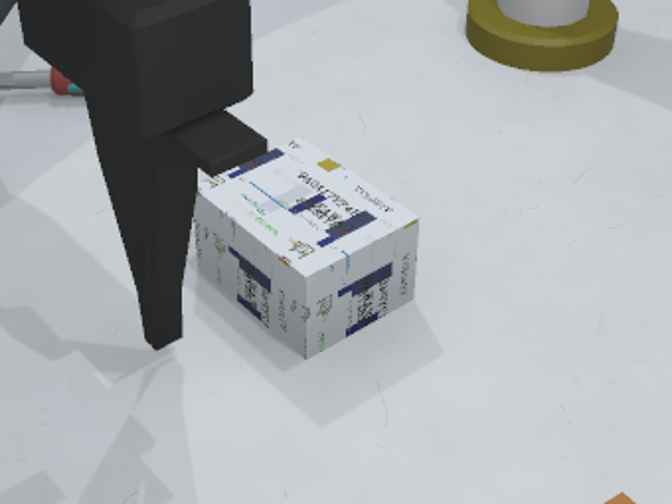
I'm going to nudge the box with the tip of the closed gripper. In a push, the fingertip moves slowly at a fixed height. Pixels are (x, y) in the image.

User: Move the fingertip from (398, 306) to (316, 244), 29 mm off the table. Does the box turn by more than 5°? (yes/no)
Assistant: no
